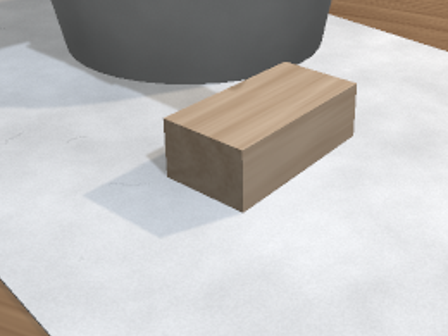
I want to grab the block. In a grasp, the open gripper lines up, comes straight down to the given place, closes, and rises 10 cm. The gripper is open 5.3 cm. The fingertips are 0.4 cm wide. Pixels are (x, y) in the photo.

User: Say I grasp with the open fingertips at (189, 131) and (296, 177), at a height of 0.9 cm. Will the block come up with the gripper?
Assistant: Yes.
